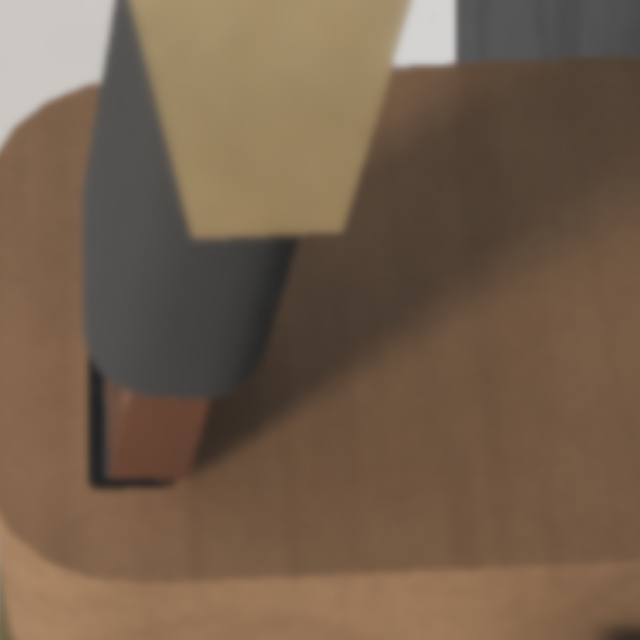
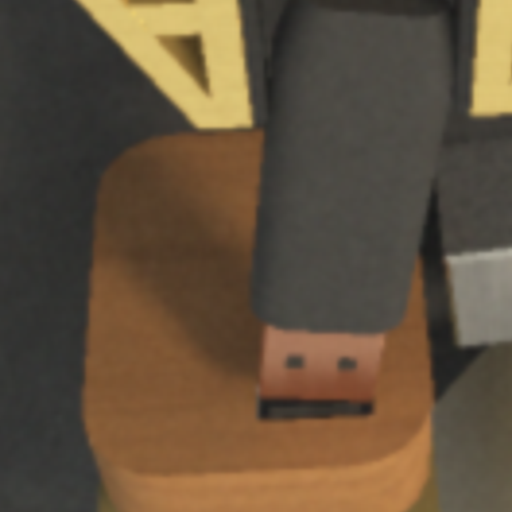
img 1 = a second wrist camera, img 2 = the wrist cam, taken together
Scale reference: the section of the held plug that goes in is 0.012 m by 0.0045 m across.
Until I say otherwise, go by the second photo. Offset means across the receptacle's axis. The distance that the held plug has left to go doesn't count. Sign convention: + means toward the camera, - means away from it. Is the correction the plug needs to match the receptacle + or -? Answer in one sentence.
The correction is +.
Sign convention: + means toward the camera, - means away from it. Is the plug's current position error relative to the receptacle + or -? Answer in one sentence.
The error is -.
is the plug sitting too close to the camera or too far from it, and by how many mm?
too far from the camera, 0.9 mm
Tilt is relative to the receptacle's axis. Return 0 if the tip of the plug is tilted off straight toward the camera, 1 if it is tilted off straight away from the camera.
0
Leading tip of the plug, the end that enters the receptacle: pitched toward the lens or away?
Toward the lens
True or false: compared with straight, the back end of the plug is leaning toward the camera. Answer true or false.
false
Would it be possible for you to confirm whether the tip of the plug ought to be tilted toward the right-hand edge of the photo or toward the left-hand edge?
It ought to be tilted toward the right-hand edge.
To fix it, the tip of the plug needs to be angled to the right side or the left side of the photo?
It needs to be angled to the right side.
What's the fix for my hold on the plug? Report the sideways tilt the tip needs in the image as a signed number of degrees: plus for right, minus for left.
9°
